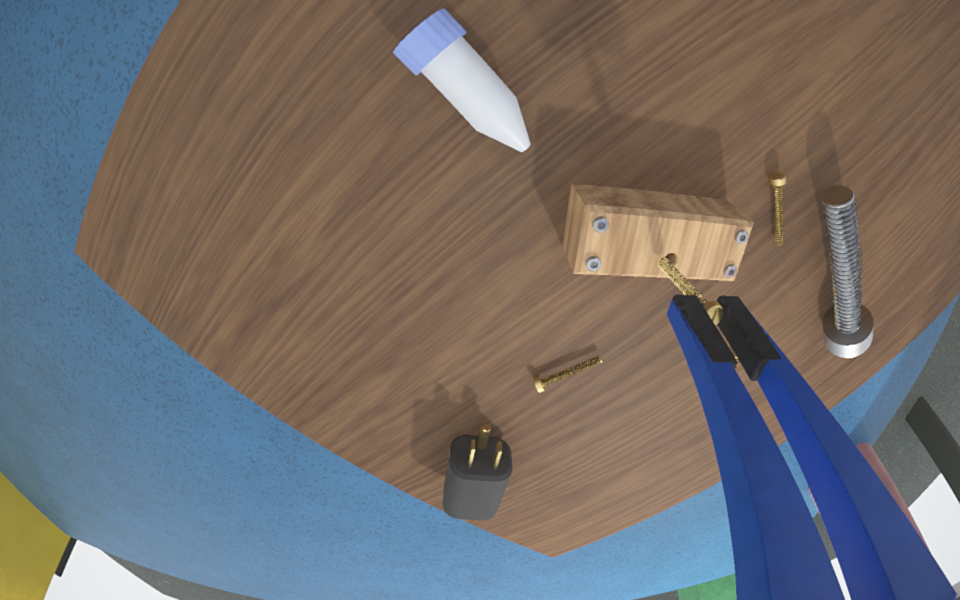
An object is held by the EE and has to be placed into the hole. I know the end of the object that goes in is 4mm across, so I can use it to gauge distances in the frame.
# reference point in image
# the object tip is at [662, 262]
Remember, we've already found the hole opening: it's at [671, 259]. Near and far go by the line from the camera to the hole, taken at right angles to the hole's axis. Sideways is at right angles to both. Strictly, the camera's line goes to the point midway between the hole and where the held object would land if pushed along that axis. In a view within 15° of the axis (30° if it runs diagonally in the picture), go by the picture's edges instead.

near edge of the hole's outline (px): [667, 255]
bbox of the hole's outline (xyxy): [664, 253, 677, 265]
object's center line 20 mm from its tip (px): [692, 294]
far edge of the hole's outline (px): [674, 264]
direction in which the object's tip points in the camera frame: [-0.14, -0.55, 0.83]
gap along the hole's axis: 2.5 mm
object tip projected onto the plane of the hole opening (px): [659, 258]
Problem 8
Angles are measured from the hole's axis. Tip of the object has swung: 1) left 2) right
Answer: 1
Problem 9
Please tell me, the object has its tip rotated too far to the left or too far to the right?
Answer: Too far to the left.
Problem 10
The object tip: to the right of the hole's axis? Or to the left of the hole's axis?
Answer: left
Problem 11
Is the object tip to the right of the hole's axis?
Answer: no
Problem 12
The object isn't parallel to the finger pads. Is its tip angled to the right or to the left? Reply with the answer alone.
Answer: left
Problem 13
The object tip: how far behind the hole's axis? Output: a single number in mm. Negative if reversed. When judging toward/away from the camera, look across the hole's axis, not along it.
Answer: -3.4
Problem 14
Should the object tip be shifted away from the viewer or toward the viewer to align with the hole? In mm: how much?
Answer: 3.4 mm away
